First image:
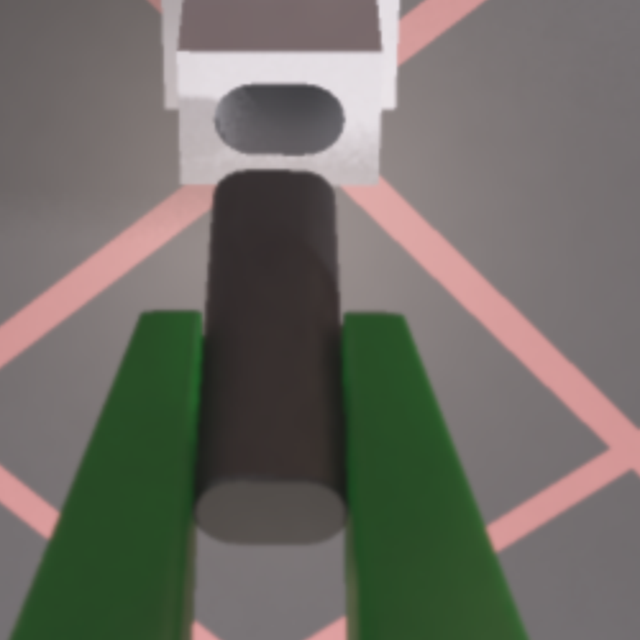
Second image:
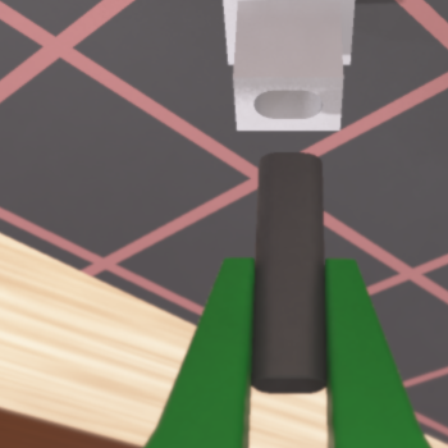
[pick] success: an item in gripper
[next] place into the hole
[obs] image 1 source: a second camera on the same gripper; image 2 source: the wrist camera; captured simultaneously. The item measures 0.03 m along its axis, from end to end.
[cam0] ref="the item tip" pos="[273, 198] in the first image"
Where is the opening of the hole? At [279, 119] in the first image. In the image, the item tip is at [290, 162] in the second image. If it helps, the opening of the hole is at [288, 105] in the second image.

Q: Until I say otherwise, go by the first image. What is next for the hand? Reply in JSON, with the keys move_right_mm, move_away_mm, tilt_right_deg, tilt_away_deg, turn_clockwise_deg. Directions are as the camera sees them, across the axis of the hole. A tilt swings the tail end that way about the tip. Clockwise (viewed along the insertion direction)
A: {"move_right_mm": 0.3, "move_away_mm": -0.2, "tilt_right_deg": 0, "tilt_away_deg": 0, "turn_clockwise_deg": 0}
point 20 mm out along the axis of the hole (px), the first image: [278, 288]
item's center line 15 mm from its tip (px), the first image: [272, 339]
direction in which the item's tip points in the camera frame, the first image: [0.01, -0.50, 0.87]
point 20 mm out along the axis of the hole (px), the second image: [287, 232]
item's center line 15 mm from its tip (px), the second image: [289, 266]
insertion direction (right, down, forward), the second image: [0.01, -0.79, 0.61]
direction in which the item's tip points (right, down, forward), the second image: [0.01, -0.79, 0.61]
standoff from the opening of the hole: 10 mm
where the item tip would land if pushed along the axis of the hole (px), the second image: [290, 104]
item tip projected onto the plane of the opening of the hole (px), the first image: [274, 122]
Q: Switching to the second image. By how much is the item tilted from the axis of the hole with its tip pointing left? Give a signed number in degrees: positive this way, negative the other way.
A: 0
